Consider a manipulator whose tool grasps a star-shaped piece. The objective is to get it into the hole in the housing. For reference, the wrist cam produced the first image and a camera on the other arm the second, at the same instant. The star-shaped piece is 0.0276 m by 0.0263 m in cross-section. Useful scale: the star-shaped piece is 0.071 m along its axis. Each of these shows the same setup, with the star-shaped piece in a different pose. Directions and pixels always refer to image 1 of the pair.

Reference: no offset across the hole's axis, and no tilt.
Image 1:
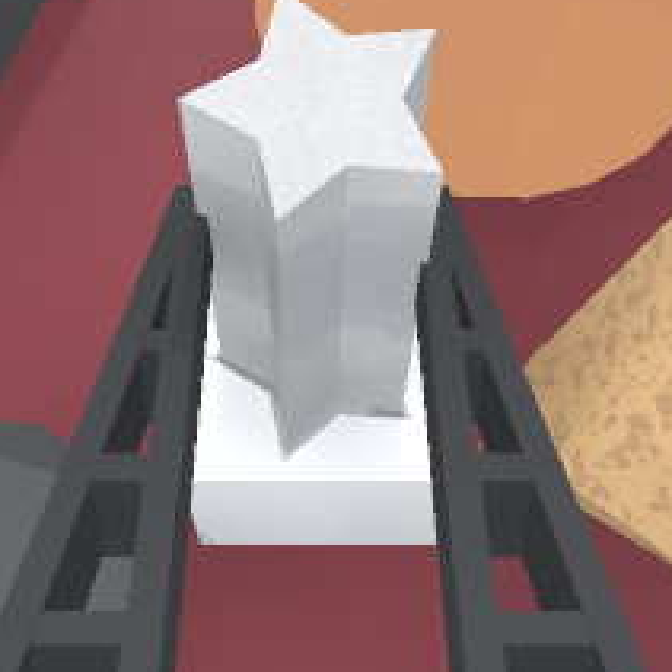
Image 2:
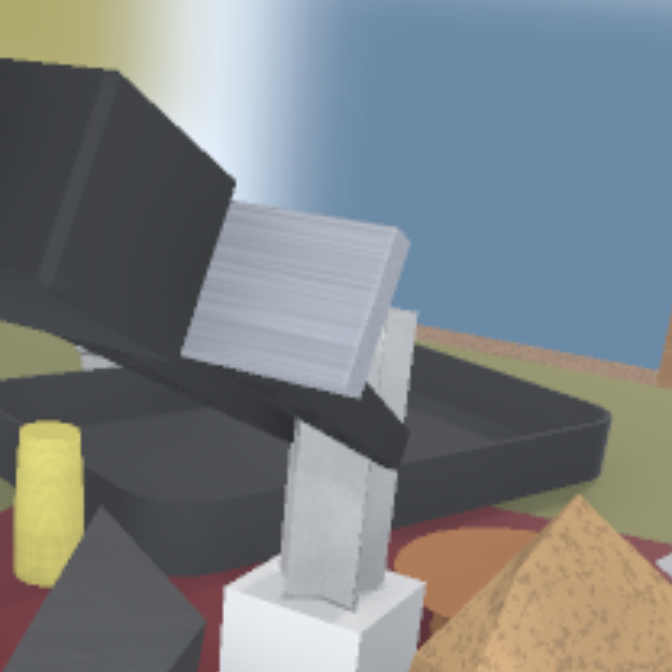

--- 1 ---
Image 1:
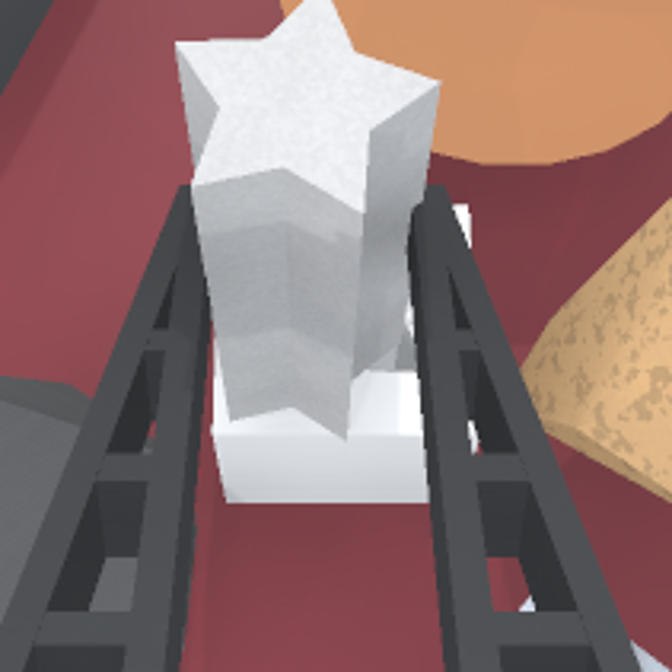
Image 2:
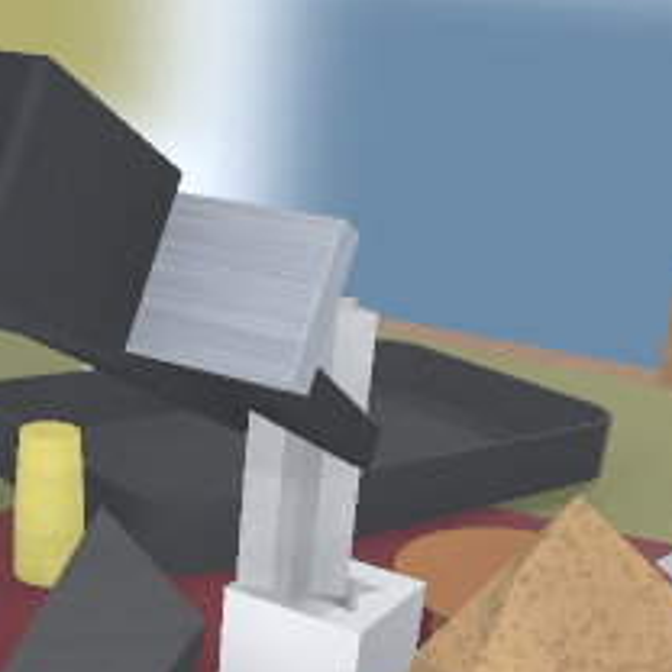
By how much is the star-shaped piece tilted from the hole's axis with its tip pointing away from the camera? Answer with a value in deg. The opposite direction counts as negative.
0
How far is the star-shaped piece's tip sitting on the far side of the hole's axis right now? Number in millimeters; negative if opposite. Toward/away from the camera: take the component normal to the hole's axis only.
-7
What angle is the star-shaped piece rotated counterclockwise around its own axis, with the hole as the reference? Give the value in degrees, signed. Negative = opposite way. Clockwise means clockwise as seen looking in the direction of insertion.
-28
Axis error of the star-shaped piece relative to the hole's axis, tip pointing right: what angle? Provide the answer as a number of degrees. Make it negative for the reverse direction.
0
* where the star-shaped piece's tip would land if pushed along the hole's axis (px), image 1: (302, 359)
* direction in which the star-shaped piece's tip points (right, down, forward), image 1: [0.00, 0.46, 0.89]

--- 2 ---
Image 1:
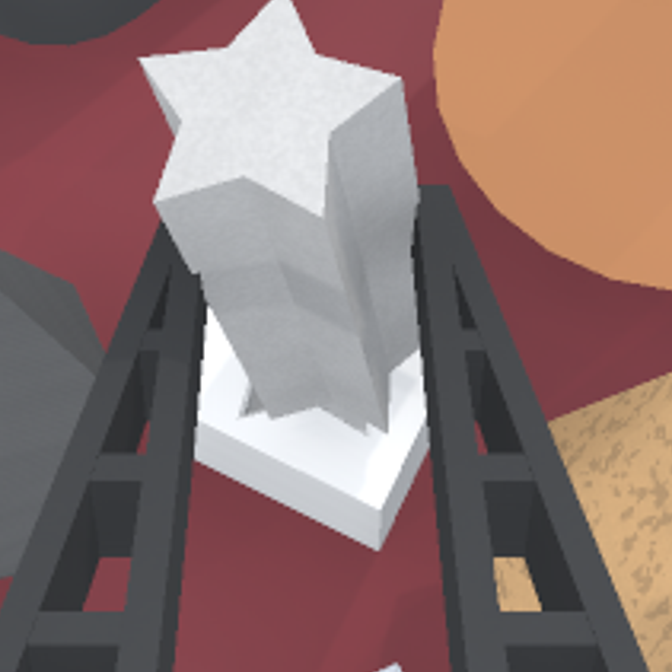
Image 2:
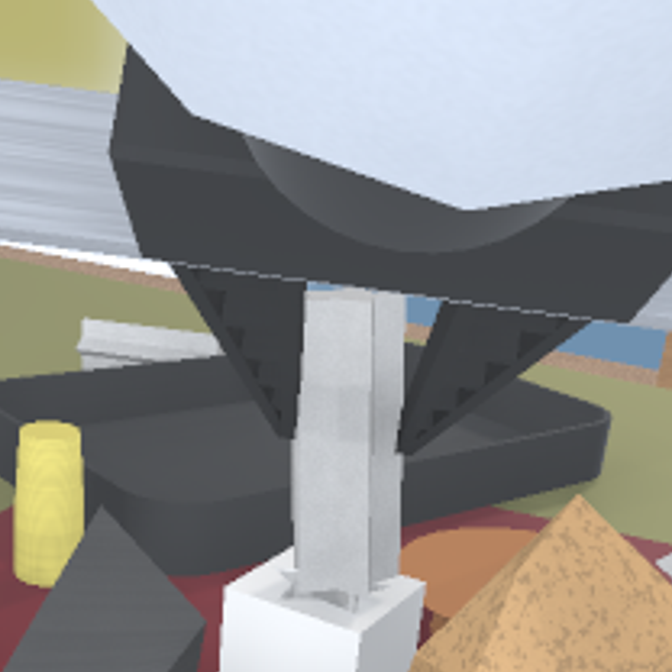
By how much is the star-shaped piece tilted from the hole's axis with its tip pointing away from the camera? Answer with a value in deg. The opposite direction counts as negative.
-4
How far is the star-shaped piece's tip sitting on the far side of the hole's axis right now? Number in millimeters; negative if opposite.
-3
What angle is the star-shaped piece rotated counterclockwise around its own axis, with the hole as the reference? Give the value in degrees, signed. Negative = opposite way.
-1
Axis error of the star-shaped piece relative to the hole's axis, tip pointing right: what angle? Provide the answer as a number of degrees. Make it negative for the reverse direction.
5
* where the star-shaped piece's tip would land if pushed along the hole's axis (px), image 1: (342, 357)
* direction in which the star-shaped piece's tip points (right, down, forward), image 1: [0.14, 0.43, 0.89]
